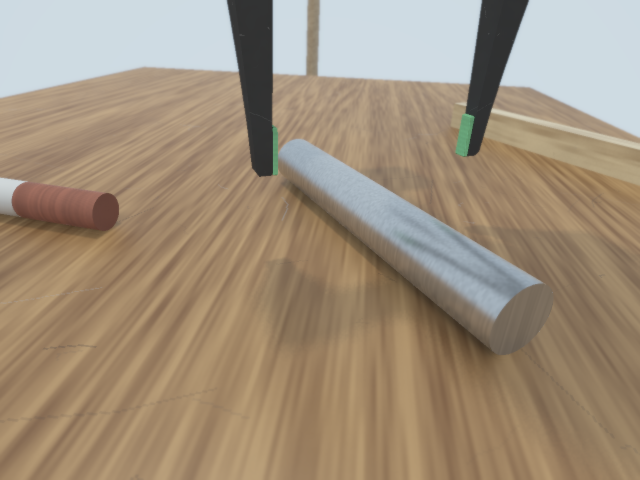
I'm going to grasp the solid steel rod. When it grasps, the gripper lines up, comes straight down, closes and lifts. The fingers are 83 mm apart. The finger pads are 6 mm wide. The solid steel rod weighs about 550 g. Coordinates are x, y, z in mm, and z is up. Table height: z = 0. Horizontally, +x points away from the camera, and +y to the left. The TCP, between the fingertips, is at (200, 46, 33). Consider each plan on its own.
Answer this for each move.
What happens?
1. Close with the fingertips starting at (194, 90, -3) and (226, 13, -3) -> A finger hits the table on the way in.
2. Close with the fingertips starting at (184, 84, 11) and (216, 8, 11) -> It's held firmly, and lifts cleanly.
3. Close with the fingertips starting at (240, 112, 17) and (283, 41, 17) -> It slips out of the fingers as they lift.
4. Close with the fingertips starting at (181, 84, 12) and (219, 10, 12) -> It's held firmly, and lifts cleanly.
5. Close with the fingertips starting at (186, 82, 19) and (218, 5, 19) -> It slips out of the fingers as they lift.
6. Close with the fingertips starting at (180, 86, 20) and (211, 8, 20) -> It slips out of the fingers as they lift.
